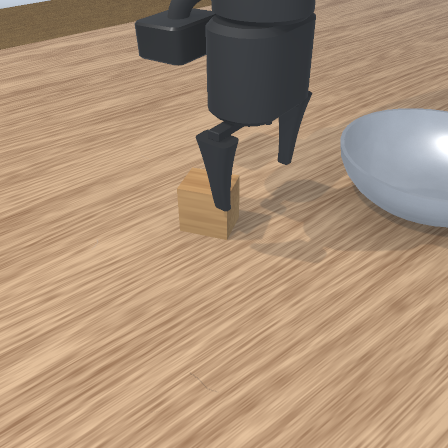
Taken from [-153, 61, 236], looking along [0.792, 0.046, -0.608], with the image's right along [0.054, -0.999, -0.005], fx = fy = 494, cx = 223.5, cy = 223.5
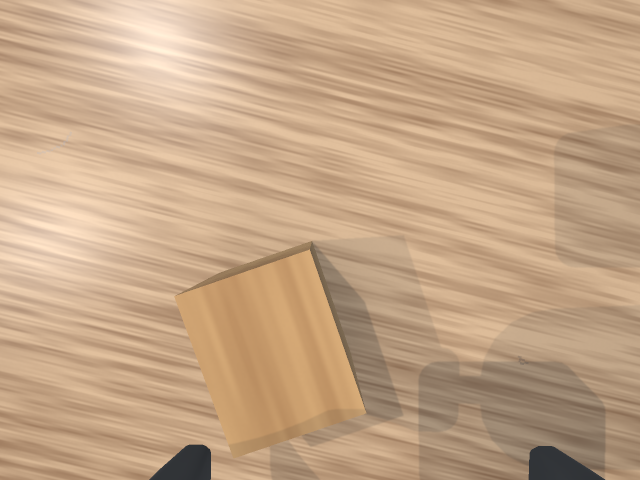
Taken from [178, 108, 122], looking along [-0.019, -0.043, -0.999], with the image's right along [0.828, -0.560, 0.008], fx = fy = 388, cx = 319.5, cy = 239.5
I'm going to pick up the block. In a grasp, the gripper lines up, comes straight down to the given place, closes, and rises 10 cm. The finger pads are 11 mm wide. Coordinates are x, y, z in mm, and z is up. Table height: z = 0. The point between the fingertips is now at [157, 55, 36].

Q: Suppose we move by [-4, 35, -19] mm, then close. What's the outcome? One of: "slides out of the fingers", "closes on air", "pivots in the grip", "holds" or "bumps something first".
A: holds

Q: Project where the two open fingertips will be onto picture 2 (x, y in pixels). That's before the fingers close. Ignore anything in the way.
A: [147, 327] and [412, 328]
